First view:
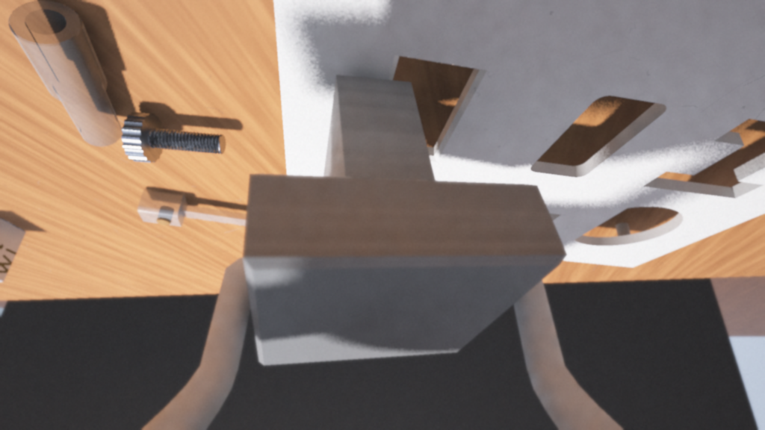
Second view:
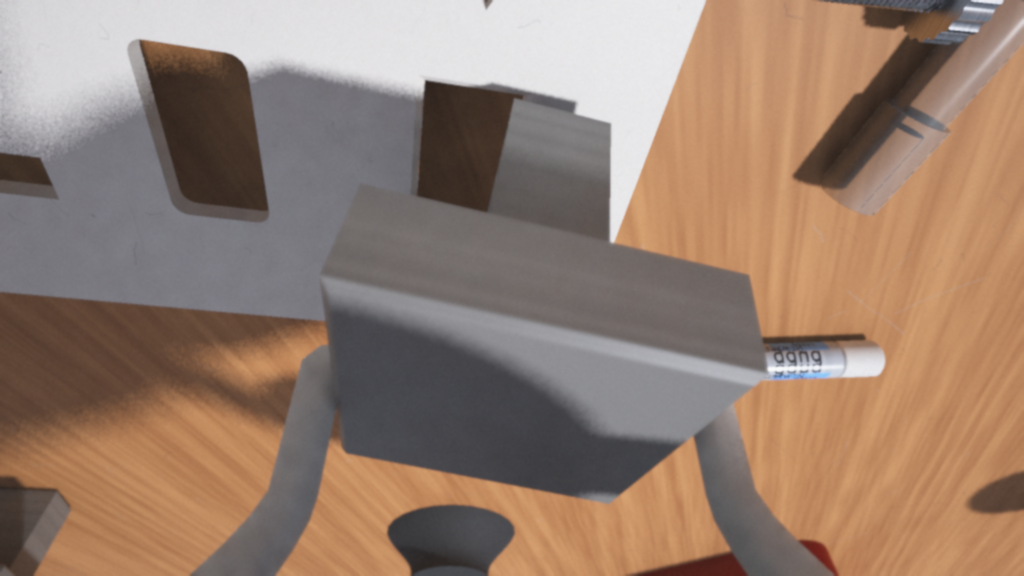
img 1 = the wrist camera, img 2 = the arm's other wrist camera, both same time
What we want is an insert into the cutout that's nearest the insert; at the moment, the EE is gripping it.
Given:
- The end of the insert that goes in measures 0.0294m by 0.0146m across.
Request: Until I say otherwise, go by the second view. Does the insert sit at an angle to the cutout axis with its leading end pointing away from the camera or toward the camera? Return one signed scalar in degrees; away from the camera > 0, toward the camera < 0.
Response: -8.6
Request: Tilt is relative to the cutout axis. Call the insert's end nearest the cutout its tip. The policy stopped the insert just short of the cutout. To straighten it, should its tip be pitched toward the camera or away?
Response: Its tip should be pitched away from the camera.
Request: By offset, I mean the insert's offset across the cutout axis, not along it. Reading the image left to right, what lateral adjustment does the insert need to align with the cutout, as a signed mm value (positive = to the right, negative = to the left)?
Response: -12.8 mm
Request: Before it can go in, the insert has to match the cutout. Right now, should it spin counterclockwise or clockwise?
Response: counterclockwise
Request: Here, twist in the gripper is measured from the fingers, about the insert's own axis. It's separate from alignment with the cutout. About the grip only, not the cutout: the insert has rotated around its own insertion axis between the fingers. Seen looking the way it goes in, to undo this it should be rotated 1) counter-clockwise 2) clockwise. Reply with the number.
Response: 1
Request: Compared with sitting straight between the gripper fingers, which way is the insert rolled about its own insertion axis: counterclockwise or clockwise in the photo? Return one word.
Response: clockwise
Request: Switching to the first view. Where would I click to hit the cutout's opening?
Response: (419, 117)
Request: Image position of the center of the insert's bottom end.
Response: (361, 130)
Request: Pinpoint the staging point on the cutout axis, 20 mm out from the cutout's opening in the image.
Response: (419, 197)
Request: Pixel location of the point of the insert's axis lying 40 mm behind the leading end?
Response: (383, 299)
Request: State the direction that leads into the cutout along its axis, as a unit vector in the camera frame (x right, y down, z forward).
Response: [0.04, -0.90, 0.43]
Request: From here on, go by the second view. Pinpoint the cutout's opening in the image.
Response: (464, 176)
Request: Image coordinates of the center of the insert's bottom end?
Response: (539, 180)
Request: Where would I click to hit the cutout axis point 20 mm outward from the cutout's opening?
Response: (460, 248)
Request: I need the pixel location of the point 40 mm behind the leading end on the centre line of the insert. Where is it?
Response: (510, 395)
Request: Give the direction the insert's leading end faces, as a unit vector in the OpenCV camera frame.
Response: [0.12, -0.78, 0.62]
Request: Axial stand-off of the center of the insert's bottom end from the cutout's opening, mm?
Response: 3.3 mm
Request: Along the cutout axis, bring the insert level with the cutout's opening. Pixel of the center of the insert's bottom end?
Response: (538, 170)
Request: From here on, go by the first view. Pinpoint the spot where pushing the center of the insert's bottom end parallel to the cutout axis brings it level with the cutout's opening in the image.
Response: (362, 118)
